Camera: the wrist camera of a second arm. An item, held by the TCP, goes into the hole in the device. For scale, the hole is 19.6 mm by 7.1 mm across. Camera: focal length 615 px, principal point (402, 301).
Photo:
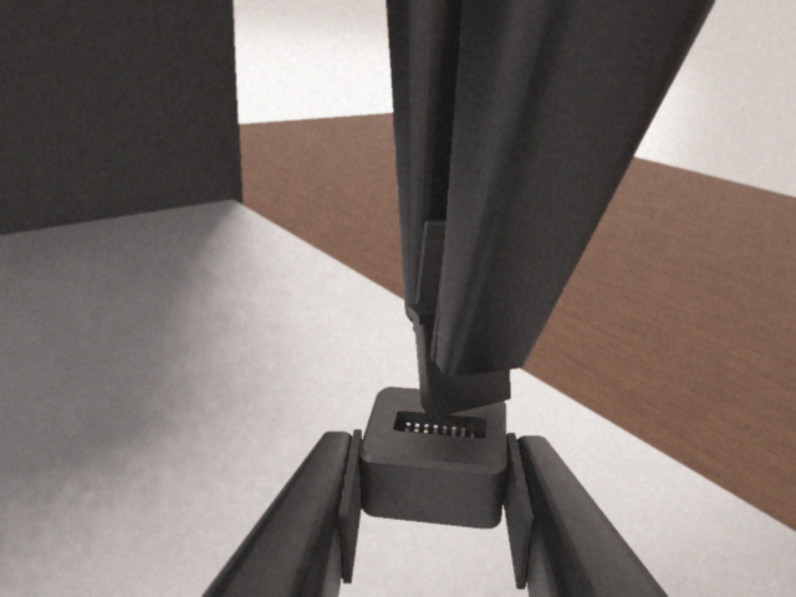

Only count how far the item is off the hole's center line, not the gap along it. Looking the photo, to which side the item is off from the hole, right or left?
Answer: Right

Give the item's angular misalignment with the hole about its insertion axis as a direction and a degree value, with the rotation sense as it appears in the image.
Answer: anticlockwise 26 deg

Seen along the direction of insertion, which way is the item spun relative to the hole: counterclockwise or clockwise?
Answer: It's spun counterclockwise.

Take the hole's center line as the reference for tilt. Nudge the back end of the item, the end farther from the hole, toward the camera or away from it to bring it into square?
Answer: Toward the camera

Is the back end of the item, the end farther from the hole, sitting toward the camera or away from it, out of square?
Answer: Away from it

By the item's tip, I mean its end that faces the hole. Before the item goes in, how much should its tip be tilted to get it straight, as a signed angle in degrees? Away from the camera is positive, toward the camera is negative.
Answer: +7°

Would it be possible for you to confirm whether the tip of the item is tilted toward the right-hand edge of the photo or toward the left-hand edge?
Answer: It is tilted toward the right-hand edge.

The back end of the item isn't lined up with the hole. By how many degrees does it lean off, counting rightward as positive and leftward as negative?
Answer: -5°

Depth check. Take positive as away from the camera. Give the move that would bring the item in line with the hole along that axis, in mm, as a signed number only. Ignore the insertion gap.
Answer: -4.1

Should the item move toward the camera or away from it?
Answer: toward

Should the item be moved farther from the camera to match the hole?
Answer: No
